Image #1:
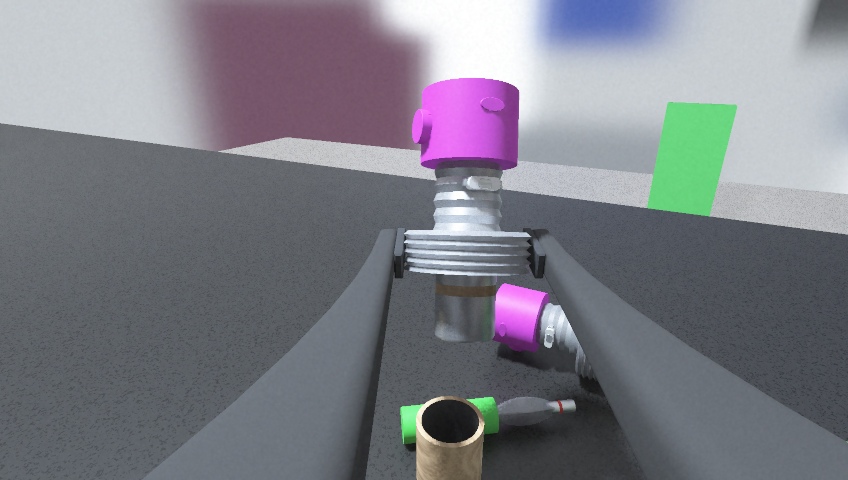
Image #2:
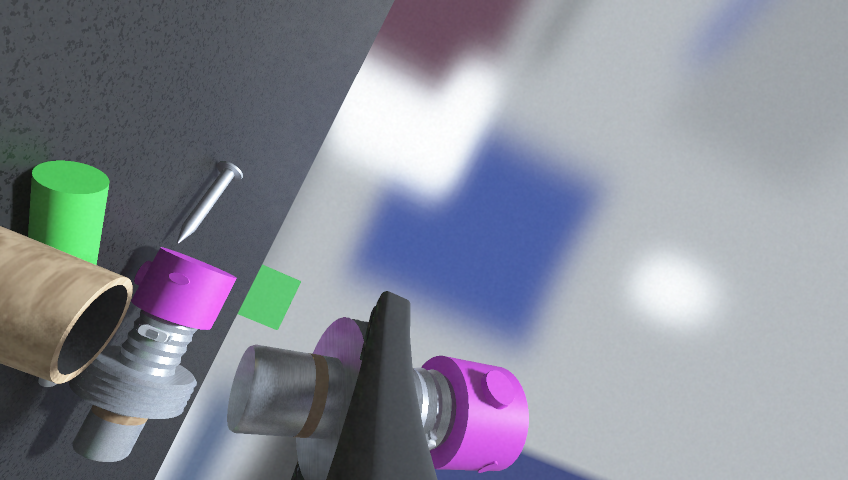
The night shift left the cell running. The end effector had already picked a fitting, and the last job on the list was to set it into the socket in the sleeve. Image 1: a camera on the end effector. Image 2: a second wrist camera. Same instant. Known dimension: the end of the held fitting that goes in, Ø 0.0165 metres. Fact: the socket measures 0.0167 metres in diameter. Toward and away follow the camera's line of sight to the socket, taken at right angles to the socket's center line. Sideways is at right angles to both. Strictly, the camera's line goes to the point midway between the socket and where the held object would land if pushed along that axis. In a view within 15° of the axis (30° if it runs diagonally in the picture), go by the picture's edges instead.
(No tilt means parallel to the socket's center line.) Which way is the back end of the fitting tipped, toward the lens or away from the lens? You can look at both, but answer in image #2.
Away from the lens

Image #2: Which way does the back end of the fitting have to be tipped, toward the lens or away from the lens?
Toward the lens

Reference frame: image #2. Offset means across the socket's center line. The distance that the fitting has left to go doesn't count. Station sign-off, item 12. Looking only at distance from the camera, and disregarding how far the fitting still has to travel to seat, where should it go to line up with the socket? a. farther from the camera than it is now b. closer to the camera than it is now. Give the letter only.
b

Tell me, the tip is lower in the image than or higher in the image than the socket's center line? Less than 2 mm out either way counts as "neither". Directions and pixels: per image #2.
neither
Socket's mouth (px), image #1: (450, 420)
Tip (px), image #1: (464, 336)
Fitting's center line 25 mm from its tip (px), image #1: (466, 244)
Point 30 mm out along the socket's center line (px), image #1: (452, 332)
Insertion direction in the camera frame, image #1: [0.00, 0.93, 0.38]
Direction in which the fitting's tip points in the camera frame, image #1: [-0.02, 1.00, 0.01]
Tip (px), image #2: (240, 386)
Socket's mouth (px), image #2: (95, 328)
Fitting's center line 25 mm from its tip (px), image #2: (355, 400)
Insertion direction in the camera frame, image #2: [-0.89, -0.42, -0.16]
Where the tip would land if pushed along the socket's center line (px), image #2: (103, 333)
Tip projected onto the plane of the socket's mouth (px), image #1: (461, 411)
